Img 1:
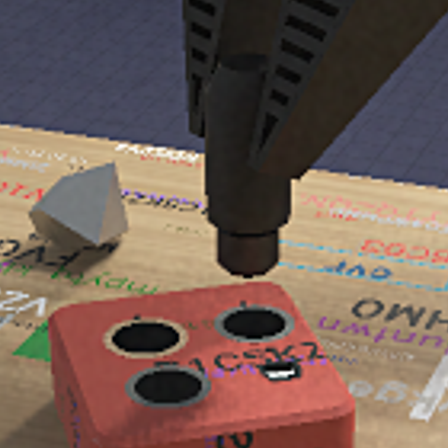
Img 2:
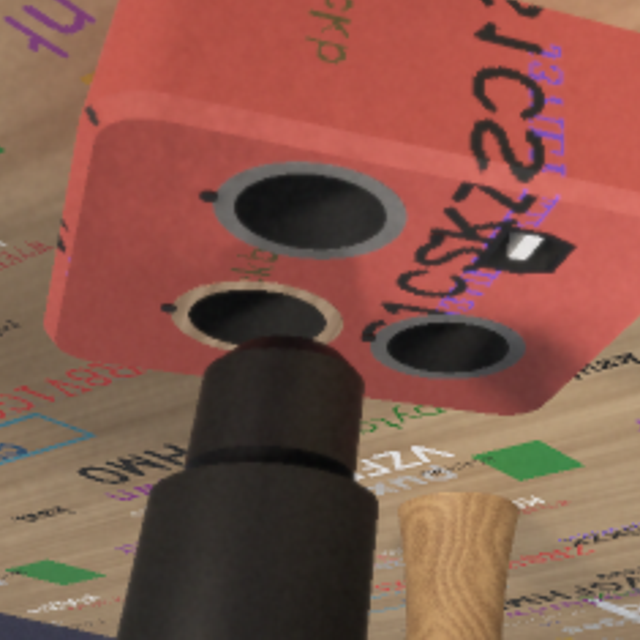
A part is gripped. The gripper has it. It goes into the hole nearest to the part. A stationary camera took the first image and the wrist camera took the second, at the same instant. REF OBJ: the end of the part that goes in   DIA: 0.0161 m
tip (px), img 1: (247, 268)
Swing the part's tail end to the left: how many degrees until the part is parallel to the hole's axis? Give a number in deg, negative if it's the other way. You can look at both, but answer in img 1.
1
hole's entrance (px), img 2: (311, 213)
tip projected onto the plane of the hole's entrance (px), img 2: (309, 220)
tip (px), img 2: (288, 359)
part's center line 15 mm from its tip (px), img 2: (264, 514)
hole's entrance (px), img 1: (254, 323)
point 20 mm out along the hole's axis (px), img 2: (284, 392)
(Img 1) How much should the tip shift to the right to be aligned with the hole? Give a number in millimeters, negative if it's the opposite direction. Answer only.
2
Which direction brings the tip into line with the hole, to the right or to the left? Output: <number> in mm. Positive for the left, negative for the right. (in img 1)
-2
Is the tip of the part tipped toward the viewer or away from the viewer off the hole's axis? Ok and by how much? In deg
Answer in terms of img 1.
1° toward
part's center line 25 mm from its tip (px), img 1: (248, 173)
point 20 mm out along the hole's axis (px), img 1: (253, 252)
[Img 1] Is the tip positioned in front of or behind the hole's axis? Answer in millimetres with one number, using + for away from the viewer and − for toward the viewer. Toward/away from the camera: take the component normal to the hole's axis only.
-1
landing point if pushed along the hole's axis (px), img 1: (248, 324)
